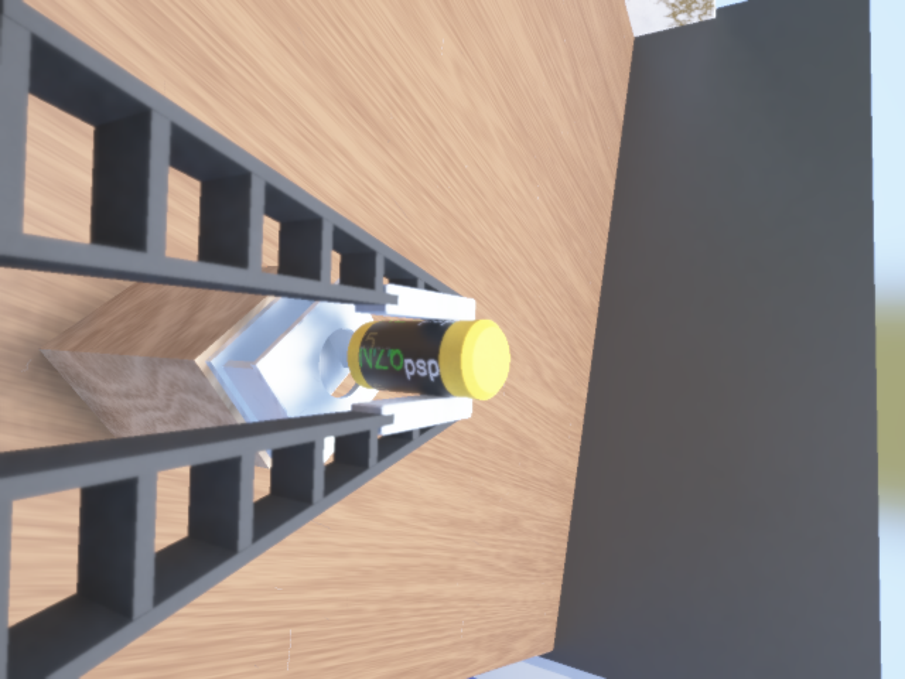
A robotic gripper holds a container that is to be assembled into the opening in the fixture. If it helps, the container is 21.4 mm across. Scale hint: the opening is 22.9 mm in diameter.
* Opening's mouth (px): (344, 363)
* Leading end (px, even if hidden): (368, 355)
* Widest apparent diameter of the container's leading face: 55 px
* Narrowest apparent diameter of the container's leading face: 40 px
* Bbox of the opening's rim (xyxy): [319, 328, 366, 398]
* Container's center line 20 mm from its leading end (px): (416, 356)
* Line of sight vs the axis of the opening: 49°
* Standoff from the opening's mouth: 10 mm
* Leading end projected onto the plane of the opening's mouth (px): (343, 353)
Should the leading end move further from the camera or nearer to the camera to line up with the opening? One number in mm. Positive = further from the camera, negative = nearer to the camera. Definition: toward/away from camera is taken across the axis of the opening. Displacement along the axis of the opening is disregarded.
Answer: 1
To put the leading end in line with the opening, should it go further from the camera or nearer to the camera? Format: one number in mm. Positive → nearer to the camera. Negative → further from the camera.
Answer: -1
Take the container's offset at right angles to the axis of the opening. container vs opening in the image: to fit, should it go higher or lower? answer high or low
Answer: low
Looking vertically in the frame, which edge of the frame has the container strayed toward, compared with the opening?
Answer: The top edge
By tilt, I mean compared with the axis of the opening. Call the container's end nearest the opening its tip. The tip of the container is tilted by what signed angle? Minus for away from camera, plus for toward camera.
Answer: -7°
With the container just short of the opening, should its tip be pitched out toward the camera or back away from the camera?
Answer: Out toward the camera
